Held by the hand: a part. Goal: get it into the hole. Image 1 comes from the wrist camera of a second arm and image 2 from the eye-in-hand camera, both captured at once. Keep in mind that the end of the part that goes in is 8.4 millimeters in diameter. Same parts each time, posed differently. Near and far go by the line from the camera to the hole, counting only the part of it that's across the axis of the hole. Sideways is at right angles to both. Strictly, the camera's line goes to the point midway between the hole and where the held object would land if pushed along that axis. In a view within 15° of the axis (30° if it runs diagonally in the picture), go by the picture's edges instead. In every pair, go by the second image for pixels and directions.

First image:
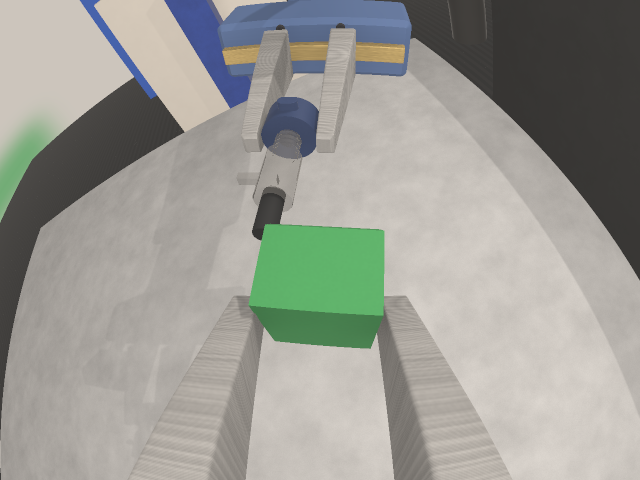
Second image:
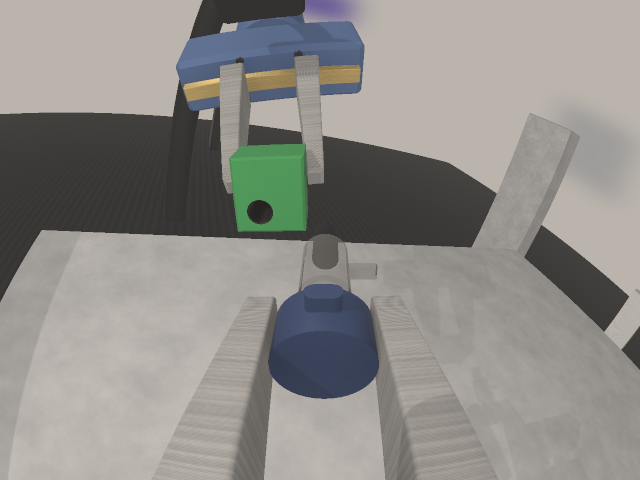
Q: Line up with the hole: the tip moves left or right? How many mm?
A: left, 26 mm
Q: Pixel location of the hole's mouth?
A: [259, 212]
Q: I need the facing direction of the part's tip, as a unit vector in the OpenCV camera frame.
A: [0.02, -0.49, 0.87]
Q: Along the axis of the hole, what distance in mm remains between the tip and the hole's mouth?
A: 11 mm

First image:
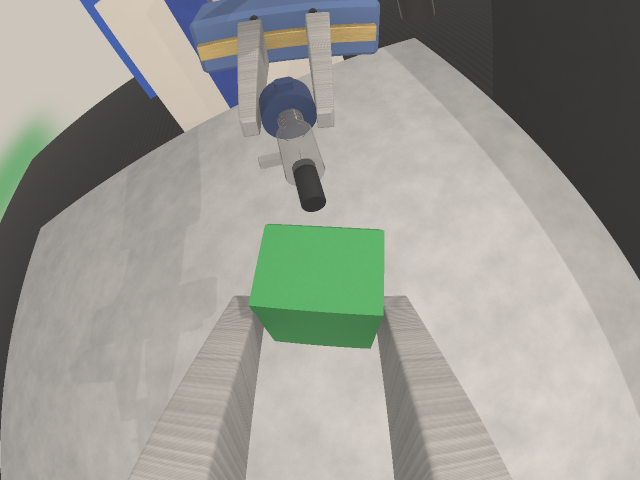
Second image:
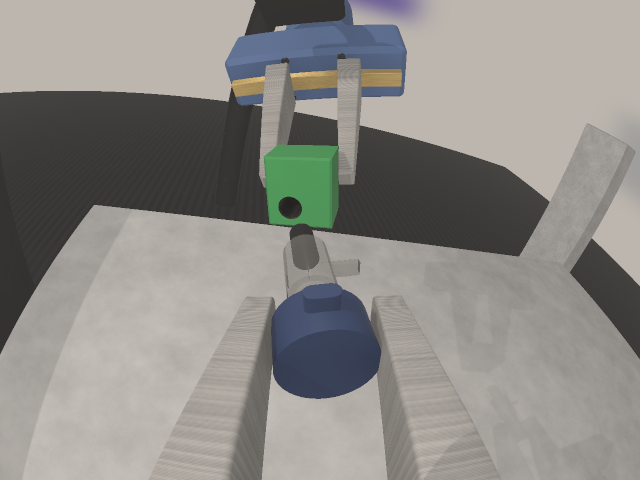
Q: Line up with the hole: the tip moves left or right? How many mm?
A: left, 8 mm
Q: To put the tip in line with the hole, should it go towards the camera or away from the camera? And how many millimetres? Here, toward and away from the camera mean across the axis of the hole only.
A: away, 5 mm
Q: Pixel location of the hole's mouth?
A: [290, 208]
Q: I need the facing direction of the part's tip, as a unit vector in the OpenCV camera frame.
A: [-0.14, -0.49, 0.86]
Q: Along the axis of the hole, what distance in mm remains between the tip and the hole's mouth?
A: 22 mm

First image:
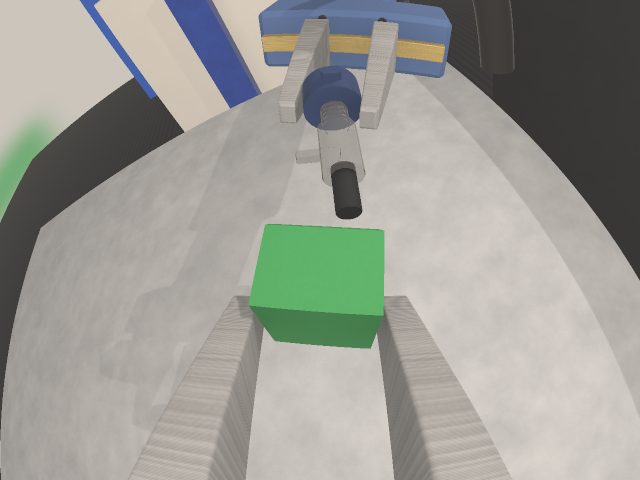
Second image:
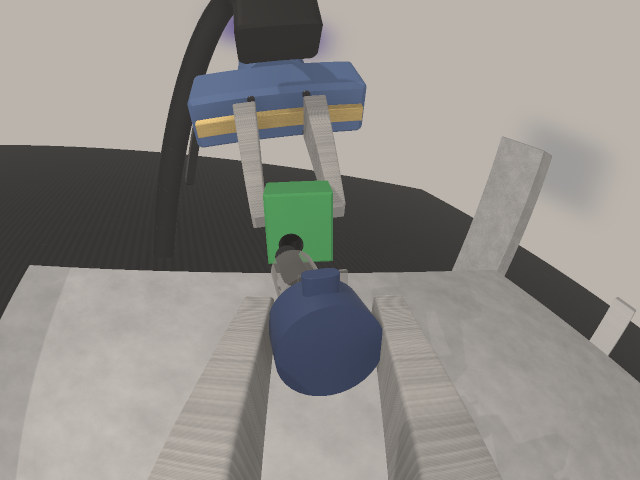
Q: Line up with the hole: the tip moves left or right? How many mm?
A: right, 2 mm
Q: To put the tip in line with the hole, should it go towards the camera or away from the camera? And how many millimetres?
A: away, 3 mm
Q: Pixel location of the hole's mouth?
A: [291, 245]
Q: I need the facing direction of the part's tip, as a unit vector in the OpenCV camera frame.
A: [-0.24, -0.29, 0.92]
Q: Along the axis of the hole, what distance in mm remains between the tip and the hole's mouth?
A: 17 mm

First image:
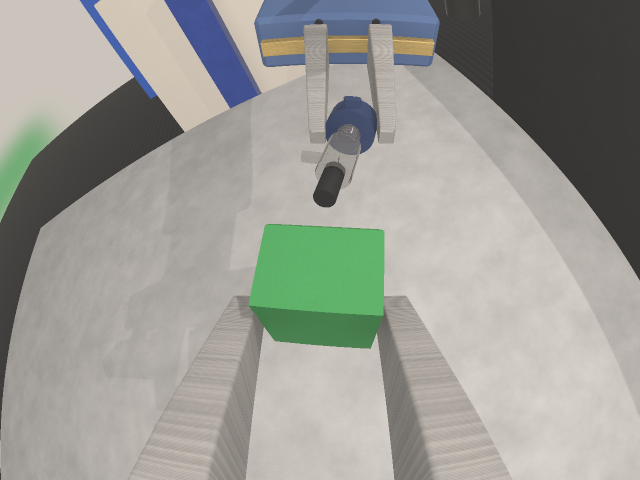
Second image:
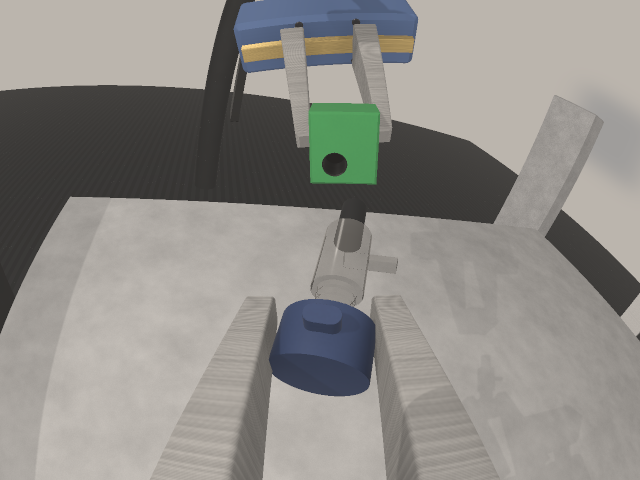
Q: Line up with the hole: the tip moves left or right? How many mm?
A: left, 7 mm
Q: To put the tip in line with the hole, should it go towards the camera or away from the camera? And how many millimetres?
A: towards, 5 mm
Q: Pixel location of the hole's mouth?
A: [334, 164]
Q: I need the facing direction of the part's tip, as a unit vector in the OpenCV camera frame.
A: [0.20, -0.69, 0.70]
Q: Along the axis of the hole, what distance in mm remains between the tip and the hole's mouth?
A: 28 mm

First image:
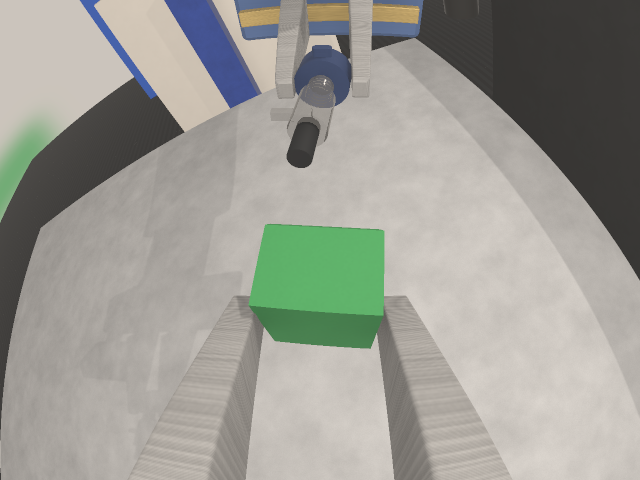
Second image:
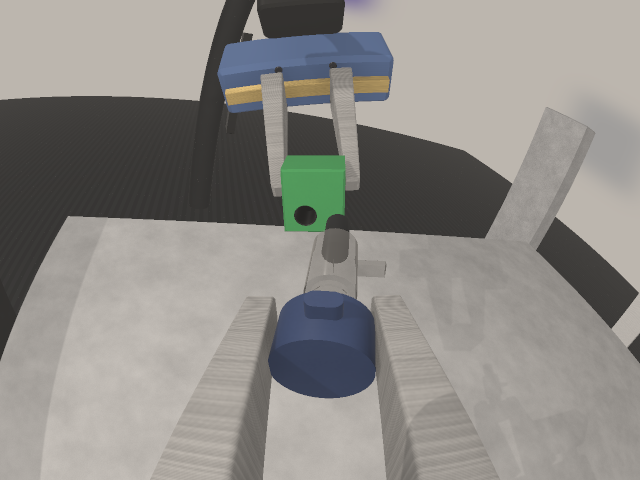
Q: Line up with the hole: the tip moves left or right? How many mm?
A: left, 13 mm
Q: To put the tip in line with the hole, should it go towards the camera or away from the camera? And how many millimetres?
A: away, 14 mm
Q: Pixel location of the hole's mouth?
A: [305, 215]
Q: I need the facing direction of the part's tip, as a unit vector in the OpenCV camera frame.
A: [0.10, -0.56, 0.82]
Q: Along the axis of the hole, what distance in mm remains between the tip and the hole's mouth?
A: 30 mm

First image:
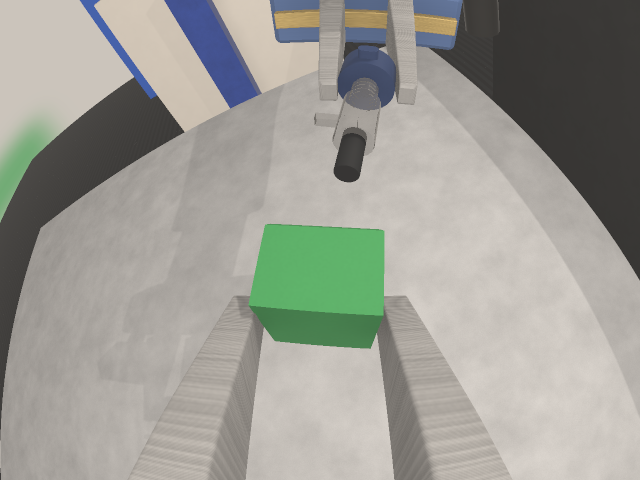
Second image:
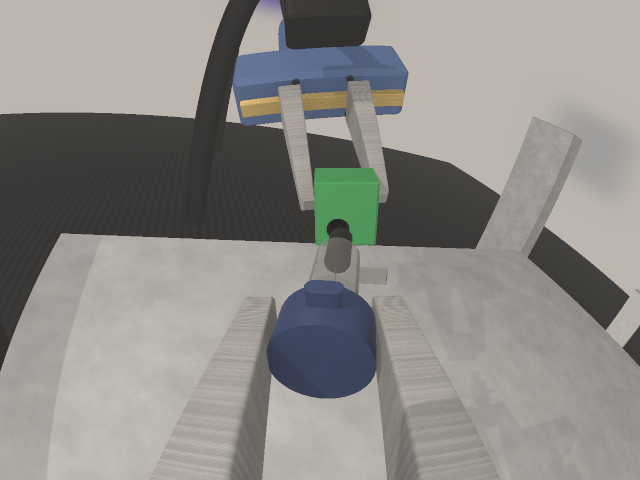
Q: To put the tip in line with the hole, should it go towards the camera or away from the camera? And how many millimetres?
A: away, 10 mm
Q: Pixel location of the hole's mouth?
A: [337, 229]
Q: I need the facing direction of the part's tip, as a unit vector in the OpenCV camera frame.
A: [0.12, -0.45, 0.89]
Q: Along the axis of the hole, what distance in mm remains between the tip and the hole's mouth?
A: 27 mm
